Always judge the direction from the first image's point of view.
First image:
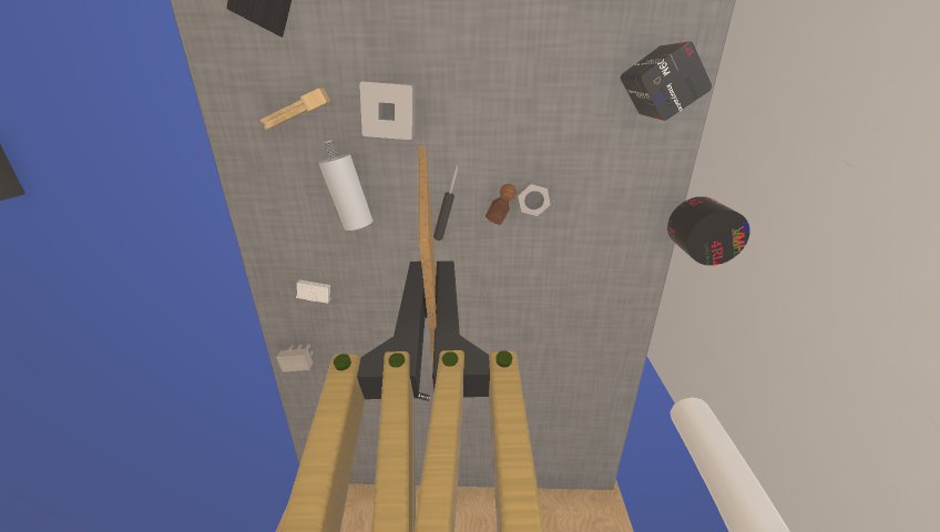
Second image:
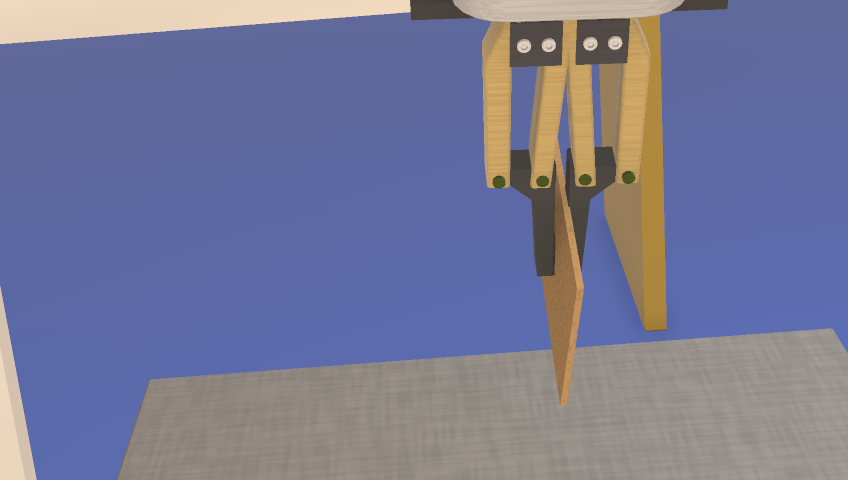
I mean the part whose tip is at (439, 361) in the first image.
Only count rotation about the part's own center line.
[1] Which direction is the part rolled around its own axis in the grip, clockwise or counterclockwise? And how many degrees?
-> Counterclockwise, 4°

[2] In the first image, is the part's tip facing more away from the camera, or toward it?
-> Away
